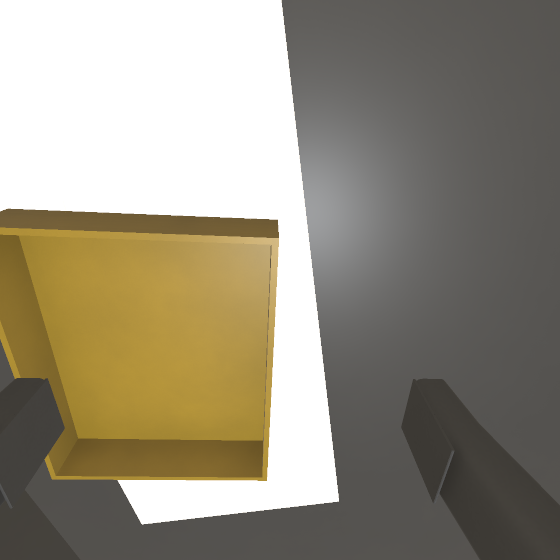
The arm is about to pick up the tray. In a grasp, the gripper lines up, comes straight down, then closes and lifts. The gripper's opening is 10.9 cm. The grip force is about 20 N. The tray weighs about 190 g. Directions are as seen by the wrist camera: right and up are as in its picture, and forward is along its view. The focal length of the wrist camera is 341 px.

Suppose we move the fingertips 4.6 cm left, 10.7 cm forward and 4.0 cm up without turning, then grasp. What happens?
A finger hits the tray on the way in.

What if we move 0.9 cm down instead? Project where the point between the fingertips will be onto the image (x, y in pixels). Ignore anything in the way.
(234, 434)

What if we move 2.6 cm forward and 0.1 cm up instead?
(243, 376)

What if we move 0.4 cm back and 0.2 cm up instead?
(232, 403)

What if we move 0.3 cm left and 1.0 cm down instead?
(224, 434)
